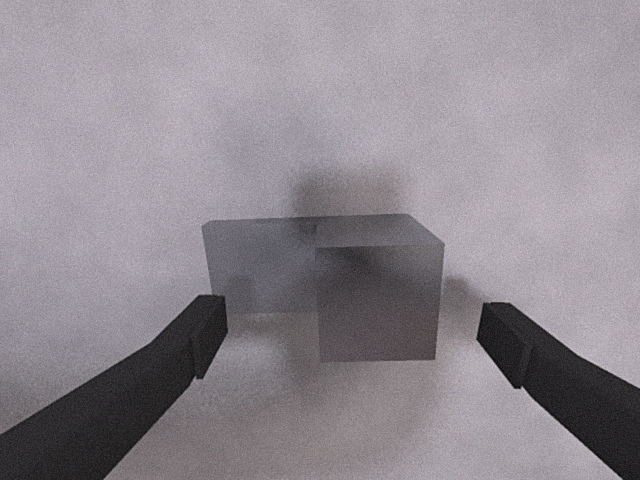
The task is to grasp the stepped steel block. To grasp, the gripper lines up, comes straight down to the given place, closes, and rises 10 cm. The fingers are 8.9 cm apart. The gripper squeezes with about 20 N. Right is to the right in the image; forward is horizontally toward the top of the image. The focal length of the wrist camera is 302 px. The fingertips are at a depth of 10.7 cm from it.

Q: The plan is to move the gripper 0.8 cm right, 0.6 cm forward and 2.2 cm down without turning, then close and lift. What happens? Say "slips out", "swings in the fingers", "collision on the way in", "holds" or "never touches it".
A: holds

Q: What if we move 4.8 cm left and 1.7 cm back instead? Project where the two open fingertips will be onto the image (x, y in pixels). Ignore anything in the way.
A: (104, 352) and (340, 359)
